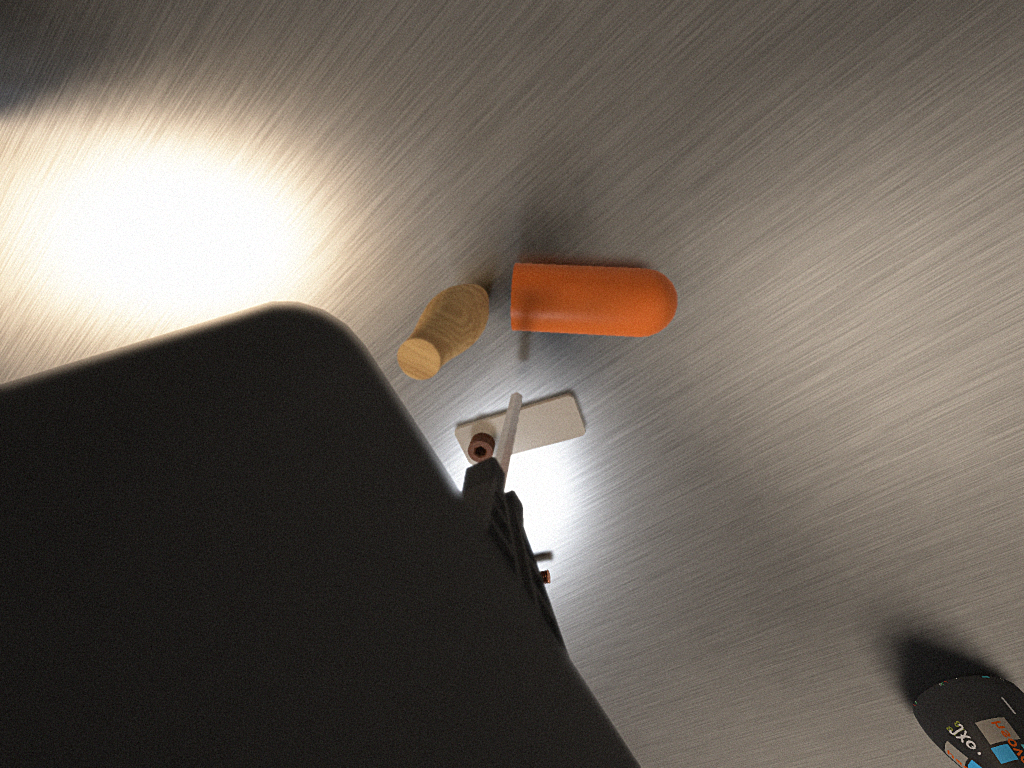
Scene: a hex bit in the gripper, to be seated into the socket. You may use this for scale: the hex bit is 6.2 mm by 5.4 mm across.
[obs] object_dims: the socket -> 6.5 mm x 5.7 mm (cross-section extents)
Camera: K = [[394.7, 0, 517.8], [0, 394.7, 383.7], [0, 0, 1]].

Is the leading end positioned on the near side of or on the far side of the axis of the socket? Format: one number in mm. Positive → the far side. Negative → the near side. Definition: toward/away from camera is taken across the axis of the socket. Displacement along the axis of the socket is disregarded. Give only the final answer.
-38

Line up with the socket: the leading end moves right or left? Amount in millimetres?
10 mm left

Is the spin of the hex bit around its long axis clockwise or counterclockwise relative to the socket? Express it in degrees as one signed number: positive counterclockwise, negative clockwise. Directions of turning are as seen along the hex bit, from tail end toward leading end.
5.1

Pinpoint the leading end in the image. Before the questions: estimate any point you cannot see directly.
(516, 397)

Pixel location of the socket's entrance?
(480, 452)

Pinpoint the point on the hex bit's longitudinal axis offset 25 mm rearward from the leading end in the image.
(510, 423)

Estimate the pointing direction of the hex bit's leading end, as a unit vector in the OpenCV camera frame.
[0.09, -0.40, 0.91]

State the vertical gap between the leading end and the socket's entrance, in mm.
4

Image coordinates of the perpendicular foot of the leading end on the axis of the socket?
(478, 456)

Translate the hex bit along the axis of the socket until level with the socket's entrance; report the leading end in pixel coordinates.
(517, 393)
